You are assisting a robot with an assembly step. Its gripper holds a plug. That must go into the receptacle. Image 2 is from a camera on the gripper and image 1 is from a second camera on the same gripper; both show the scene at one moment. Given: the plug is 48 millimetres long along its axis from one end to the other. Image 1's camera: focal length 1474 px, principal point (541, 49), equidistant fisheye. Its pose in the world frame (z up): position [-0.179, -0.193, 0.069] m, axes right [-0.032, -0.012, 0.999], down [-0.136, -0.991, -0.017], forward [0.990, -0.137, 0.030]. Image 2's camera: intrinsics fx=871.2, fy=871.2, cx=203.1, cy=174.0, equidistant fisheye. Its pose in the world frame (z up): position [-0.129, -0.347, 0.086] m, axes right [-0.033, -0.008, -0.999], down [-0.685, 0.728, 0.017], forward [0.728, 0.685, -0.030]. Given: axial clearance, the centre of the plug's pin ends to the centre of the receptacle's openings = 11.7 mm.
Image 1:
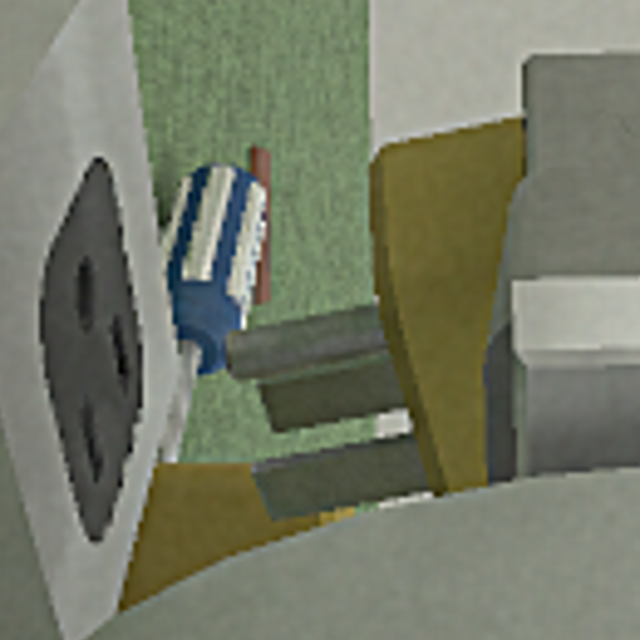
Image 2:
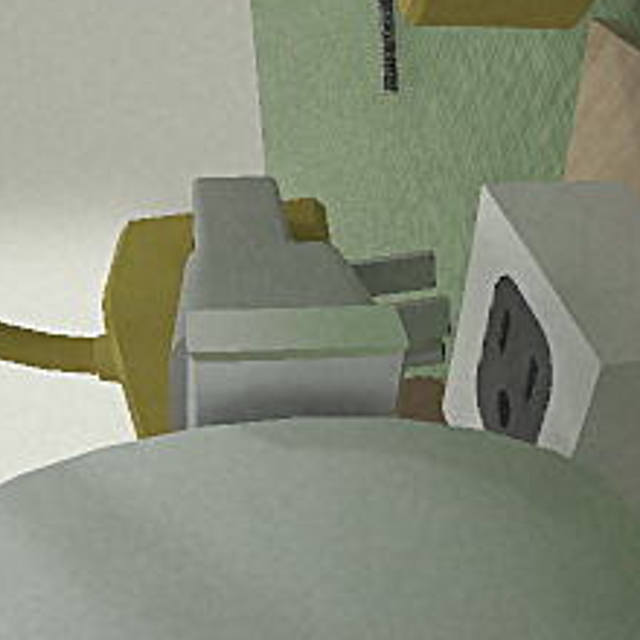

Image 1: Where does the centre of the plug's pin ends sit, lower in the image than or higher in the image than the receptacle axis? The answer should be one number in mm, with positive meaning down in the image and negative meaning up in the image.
+5.0
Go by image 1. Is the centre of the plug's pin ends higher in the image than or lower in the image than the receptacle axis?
lower
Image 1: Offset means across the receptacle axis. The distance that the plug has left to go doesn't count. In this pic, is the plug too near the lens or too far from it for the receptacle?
Too far
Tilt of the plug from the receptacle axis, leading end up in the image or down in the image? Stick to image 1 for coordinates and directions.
down
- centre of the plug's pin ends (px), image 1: (246, 407)
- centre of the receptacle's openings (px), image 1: (97, 349)
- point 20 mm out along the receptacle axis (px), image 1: (322, 351)
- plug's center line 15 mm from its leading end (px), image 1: (404, 376)
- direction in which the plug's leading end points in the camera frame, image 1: [-0.98, 0.21, -0.04]
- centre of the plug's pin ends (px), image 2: (442, 318)
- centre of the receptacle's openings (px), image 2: (510, 381)
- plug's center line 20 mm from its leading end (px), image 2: (314, 335)
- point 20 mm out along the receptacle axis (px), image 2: (389, 389)
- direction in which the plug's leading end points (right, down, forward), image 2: [0.98, -0.13, -0.12]
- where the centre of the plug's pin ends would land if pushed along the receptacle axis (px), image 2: (512, 314)
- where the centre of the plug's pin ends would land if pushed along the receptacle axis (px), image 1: (125, 405)
